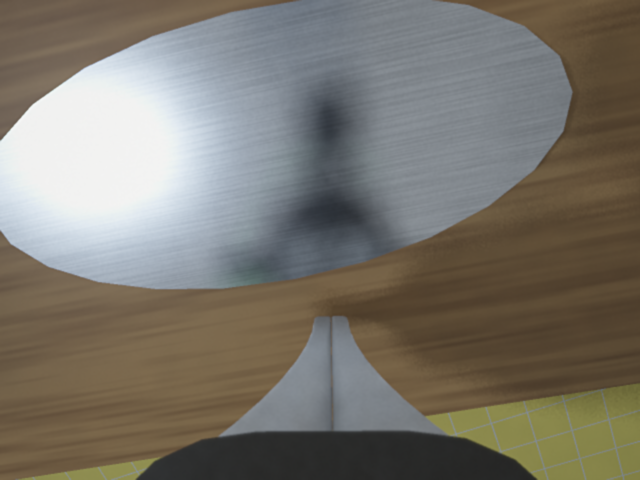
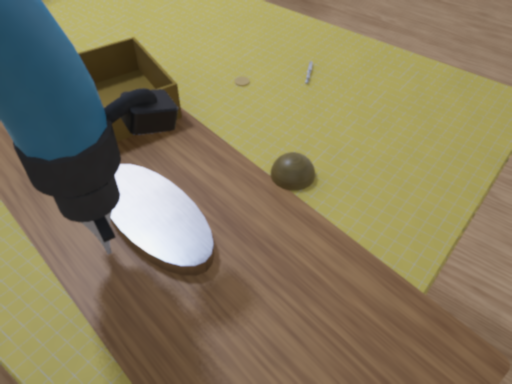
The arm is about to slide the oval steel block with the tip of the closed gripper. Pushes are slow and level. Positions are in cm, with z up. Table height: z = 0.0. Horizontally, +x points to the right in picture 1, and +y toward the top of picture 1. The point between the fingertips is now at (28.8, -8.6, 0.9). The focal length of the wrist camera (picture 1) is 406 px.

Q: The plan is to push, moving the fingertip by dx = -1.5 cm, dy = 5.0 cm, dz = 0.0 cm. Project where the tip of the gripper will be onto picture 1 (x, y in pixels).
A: (285, 182)

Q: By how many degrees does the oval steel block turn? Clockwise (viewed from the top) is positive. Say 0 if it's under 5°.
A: 0

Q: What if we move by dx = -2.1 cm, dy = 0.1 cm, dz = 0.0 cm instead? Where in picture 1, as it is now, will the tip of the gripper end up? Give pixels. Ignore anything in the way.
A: (273, 318)

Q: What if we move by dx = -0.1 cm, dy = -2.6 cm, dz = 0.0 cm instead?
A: (326, 383)
